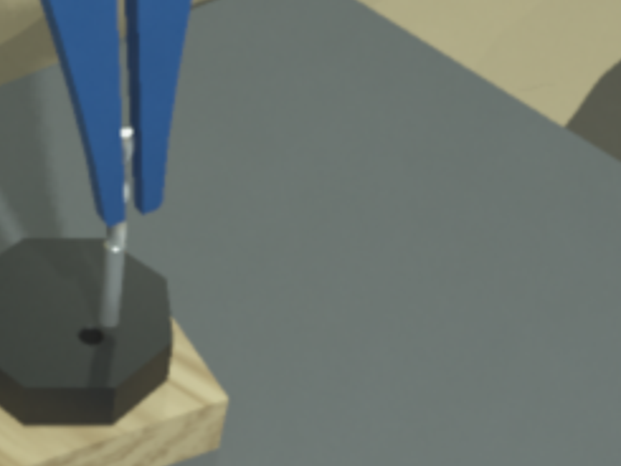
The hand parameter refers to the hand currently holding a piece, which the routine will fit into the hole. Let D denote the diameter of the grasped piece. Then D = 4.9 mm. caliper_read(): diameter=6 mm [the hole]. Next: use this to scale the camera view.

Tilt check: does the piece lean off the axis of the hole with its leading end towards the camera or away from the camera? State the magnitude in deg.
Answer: 5 degrees towards
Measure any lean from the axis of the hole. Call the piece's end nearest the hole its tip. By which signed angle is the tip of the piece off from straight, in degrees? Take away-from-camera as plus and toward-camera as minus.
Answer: -5°
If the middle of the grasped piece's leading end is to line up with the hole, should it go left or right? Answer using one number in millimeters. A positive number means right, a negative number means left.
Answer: -4
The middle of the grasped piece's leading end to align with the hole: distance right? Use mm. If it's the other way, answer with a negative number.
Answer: -4
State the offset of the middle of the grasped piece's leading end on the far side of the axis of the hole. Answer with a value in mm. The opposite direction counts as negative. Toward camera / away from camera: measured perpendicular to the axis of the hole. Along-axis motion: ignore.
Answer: 3
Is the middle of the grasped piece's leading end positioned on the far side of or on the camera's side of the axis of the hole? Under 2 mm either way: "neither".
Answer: Far side
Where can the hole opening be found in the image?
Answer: (91, 335)
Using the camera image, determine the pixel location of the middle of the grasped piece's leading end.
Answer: (108, 322)
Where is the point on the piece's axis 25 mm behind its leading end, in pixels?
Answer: (115, 242)
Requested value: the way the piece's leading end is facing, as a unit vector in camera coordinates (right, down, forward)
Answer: [-0.01, 0.77, 0.64]
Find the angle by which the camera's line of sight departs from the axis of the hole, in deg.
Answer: 43
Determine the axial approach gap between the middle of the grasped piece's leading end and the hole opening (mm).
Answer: 2
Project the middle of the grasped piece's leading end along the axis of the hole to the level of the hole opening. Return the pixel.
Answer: (108, 328)
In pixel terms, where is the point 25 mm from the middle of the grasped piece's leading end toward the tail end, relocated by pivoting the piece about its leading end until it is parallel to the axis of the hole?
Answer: (115, 248)
